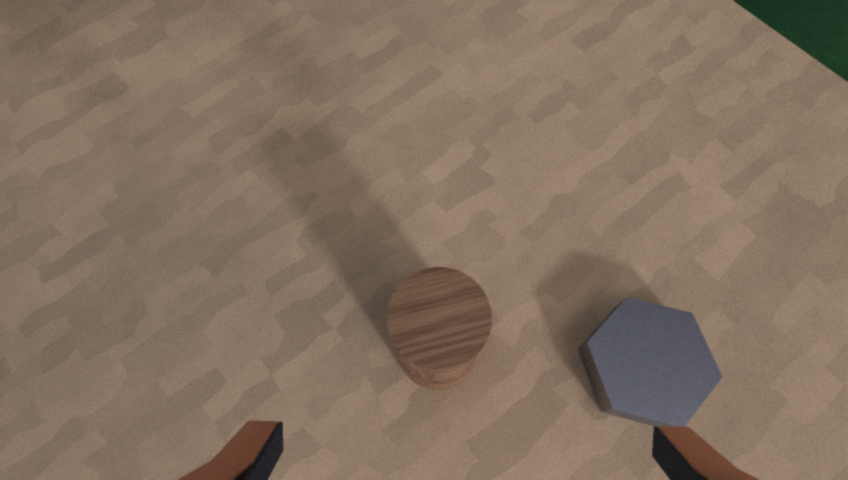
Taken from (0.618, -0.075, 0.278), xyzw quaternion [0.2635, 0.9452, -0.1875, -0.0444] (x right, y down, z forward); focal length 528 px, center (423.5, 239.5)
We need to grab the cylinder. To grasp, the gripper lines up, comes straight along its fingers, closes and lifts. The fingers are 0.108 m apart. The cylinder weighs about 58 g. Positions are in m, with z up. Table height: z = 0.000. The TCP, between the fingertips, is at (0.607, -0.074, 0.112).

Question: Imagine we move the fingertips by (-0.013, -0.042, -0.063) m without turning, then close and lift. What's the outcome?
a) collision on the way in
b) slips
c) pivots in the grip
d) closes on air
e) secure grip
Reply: e
